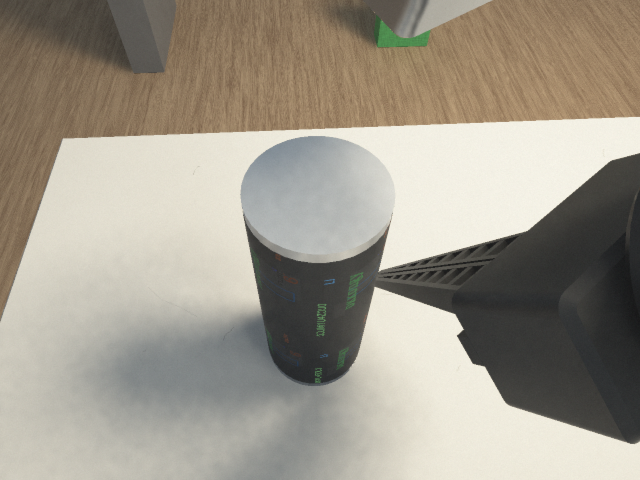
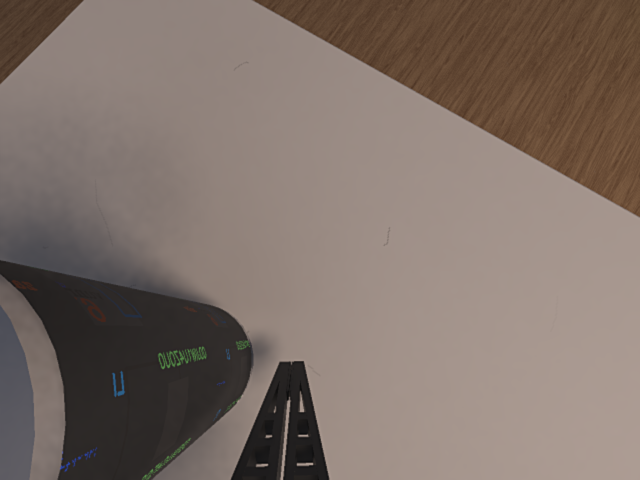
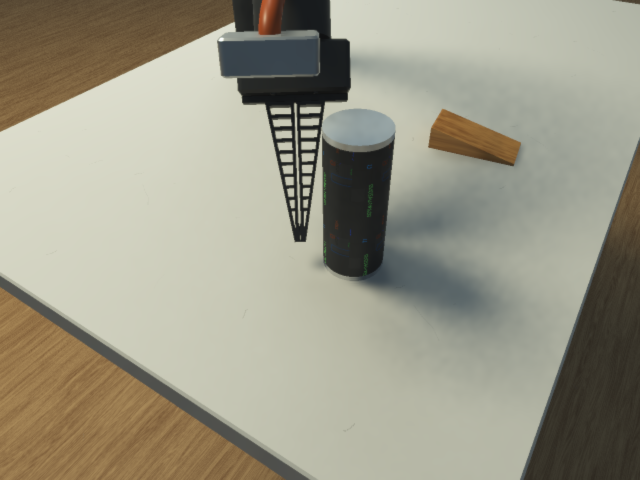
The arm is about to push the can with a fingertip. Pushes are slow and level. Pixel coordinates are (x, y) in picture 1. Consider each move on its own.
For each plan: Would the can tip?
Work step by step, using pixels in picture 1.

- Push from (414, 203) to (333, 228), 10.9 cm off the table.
Center of mass: (315, 284)
The push is 10.9 cm up, and the edge of the base is 2.6 cm past the center of mass.
Tipping takes table friction over about 0.2, and most tables have more.
Answer: Yes.

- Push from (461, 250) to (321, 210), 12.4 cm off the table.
Center of mass: (315, 284)
The push is 12.4 cm up, and the edge of the base is 2.6 cm past the center of mass.
Tipping takes table friction over about 0.2, and most tables have more.
Answer: Yes.

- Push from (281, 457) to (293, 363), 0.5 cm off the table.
Center of mass: (315, 284)
The push is 0.5 cm up, and the edge of the base is 2.6 cm past the center of mass.
Tipping takes table friction over about 5.2, and most tables have less.
Answer: No.

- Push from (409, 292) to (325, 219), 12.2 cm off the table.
Center of mass: (315, 284)
The push is 12.2 cm up, and the edge of the base is 2.6 cm past the center of mass.
Tipping takes table friction over about 0.2, and most tables have more.
Answer: Yes.
